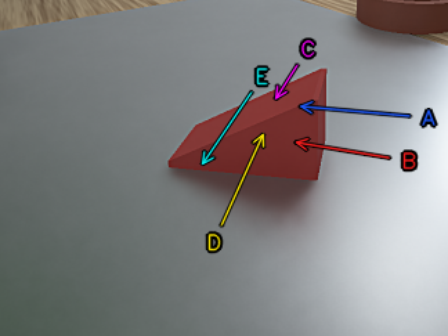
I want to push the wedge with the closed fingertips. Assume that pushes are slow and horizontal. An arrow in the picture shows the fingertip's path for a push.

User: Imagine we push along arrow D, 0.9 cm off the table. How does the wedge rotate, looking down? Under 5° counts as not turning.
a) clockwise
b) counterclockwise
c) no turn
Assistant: a
